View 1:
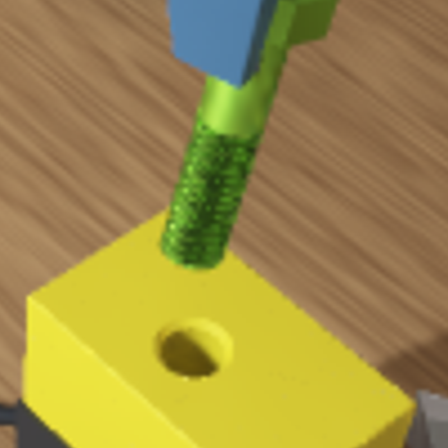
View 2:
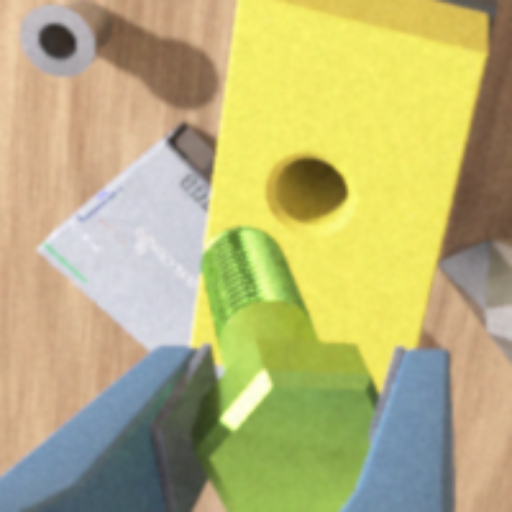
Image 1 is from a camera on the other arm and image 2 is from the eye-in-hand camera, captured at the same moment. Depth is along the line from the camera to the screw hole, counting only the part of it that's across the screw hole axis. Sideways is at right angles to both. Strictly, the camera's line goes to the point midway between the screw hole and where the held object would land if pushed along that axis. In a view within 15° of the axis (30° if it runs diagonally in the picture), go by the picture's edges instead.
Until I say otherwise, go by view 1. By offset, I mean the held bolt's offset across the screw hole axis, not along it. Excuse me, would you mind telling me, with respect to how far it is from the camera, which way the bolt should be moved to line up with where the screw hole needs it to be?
Farther from the camera

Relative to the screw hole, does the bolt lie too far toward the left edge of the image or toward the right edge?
It lies too far toward the left edge.

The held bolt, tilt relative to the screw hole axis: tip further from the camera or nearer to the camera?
nearer

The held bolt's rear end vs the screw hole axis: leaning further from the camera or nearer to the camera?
further

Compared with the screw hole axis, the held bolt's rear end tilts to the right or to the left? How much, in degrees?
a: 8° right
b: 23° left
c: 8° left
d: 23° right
a
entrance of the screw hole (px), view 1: (193, 347)
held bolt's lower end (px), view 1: (190, 253)
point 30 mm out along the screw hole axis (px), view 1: (209, 241)
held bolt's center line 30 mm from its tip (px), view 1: (236, 102)
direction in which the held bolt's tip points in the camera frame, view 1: [-0.21, 0.77, 0.61]
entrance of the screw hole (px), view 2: (311, 195)
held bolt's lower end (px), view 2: (242, 262)
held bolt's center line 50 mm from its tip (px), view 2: (299, 439)
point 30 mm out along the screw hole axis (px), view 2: (279, 266)
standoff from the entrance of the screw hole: 30.6 mm
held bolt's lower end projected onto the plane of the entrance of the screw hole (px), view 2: (280, 190)
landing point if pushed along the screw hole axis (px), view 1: (175, 361)
